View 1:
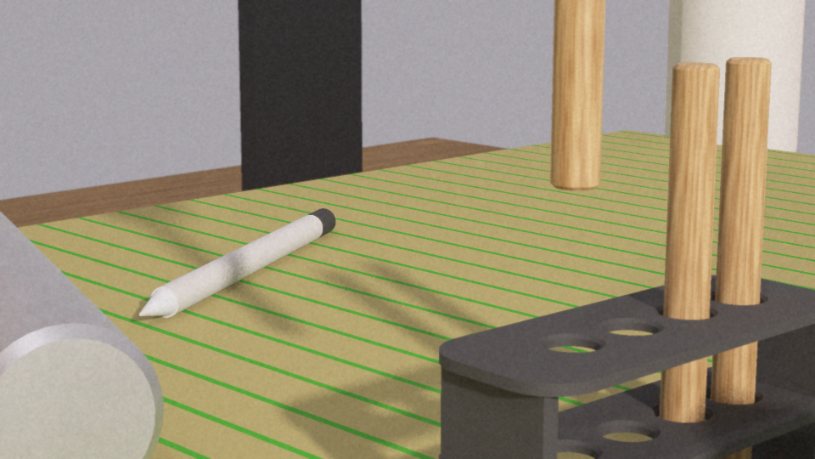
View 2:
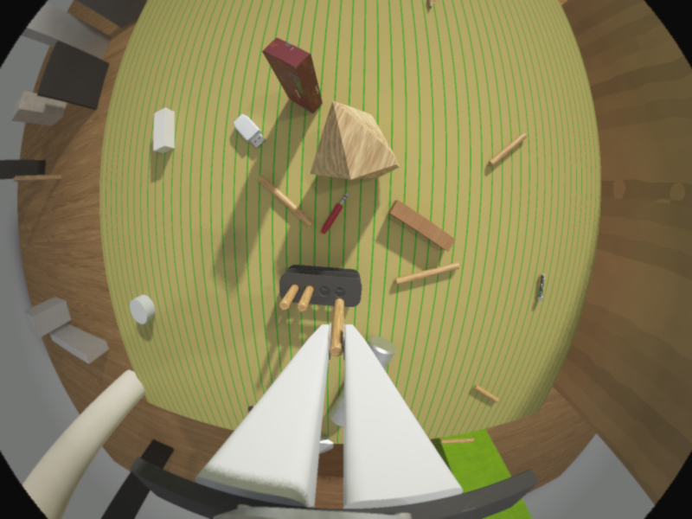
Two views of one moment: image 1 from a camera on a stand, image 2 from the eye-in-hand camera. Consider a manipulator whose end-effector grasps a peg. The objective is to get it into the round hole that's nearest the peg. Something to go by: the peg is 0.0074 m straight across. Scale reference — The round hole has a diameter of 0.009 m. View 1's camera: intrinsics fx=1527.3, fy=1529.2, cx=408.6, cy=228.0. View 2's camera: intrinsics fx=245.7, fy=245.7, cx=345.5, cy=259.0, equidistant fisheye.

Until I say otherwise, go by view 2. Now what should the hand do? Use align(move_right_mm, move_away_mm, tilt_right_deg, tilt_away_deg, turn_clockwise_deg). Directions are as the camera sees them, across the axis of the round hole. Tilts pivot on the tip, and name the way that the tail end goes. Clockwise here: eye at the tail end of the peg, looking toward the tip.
align(-0.4, 0.1, 0, 0, 0)
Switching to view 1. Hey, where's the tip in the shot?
(575, 187)
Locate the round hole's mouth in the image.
(572, 342)
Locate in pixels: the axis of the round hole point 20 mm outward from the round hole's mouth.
(575, 212)
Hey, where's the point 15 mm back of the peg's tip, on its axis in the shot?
(577, 85)
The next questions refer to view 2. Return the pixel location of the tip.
(339, 302)
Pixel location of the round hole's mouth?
(339, 292)
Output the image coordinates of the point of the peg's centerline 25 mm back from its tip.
(338, 315)
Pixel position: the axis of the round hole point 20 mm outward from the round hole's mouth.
(339, 300)
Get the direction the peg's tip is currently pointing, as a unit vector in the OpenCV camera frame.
[0.00, -0.21, 0.98]
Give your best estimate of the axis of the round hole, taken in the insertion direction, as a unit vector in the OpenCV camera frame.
[0.00, -0.21, 0.98]
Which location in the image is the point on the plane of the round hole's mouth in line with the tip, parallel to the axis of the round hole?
(340, 292)
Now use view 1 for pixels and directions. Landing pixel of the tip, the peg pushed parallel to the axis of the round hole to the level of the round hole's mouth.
(571, 343)
